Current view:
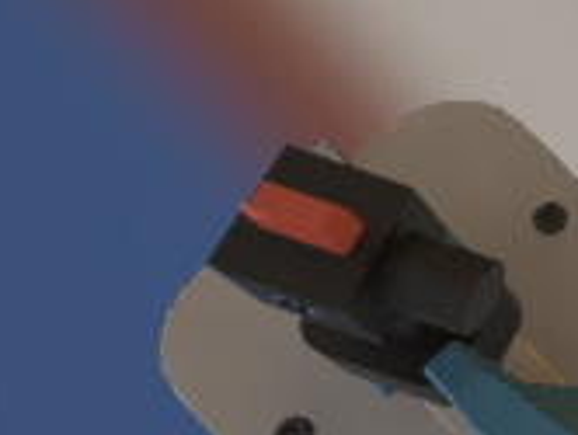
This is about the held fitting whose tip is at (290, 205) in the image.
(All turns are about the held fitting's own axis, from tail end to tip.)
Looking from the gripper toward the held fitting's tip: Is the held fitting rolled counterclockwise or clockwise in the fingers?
clockwise
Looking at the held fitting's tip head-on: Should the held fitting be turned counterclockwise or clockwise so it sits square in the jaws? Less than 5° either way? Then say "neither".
clockwise
